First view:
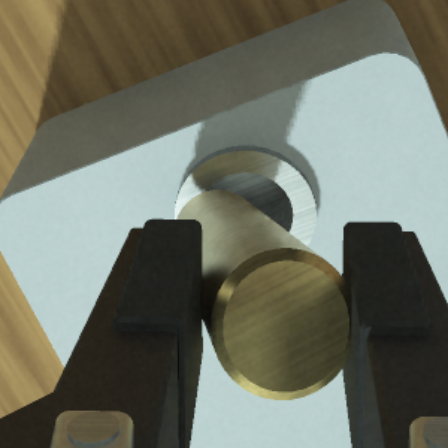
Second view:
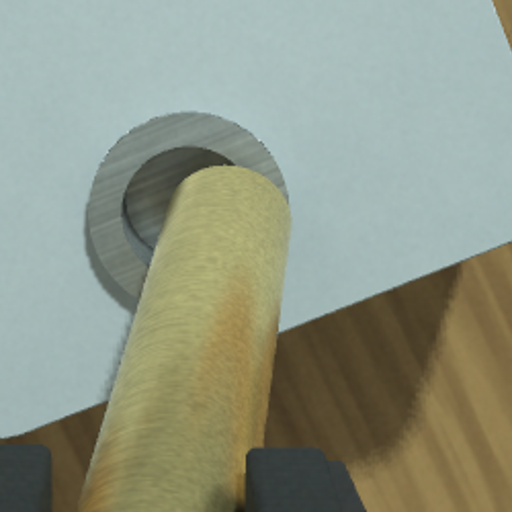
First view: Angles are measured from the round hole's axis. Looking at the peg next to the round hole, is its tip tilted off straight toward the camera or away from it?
Its tip is tilted off away from the camera.
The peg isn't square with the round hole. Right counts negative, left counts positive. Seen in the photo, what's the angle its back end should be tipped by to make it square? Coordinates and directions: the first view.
7°
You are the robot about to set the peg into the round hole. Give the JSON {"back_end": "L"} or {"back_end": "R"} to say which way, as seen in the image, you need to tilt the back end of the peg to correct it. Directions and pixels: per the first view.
{"back_end": "L"}
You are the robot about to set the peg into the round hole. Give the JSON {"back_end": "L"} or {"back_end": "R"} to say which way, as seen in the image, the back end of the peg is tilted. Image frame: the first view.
{"back_end": "R"}
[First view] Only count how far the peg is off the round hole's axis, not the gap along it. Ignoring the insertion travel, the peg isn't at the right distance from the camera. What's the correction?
Bring it closer to the camera.
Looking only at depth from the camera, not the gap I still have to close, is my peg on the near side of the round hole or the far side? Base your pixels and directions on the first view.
It's on the far side.
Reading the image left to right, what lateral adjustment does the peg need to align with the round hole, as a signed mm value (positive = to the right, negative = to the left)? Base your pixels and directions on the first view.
+6 mm
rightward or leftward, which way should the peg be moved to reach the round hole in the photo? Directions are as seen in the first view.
rightward
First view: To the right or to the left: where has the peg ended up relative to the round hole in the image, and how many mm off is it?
To the left, 6 mm
